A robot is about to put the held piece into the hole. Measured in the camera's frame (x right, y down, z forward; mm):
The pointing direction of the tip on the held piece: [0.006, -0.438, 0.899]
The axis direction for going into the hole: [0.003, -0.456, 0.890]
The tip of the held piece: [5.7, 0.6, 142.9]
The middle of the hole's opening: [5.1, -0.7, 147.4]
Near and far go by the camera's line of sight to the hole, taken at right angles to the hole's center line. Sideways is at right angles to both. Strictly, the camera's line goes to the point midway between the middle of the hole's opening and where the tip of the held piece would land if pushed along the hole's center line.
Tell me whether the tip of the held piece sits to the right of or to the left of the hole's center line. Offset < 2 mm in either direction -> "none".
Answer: none

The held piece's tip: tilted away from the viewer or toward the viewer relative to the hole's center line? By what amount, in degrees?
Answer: 1° away

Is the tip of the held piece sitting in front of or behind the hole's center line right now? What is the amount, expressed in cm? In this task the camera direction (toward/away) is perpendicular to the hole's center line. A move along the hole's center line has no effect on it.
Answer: 0.08 cm in front
